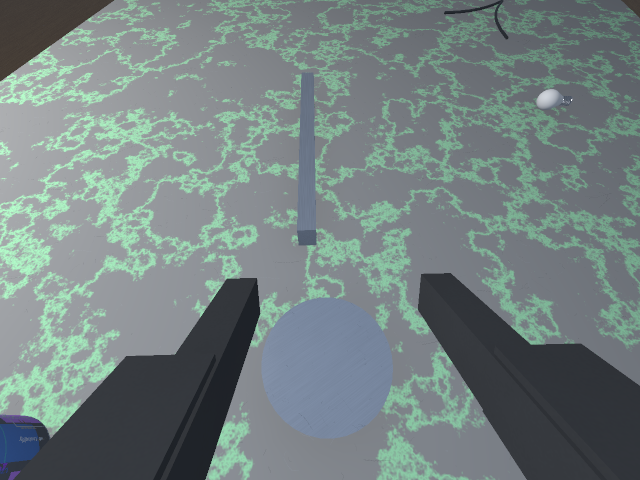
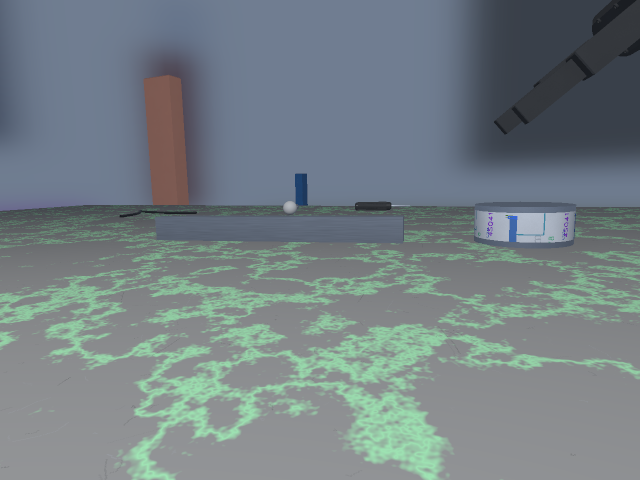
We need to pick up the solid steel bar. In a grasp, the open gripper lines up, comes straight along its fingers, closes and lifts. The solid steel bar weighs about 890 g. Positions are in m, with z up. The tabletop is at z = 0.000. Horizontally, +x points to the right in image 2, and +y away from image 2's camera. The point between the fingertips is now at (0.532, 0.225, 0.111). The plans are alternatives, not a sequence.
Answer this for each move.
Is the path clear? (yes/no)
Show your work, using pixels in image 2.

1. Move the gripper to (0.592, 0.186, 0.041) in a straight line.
Path of the gripper's tip: (508, 122) to (595, 198)
Height above the table: 0.111 m to 0.041 m
Nothing is in the way.
Answer: yes

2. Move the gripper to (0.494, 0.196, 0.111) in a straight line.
Path of the gripper's tip: (508, 122) to (479, 118)
Height above the table: 0.111 m to 0.111 m
Nothing is in the way.
Answer: yes

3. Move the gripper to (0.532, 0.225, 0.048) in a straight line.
Path of the gripper's tip: (508, 122) to (506, 190)
Height above the table: 0.111 m to 0.048 m
Nothing is in the way.
Answer: yes
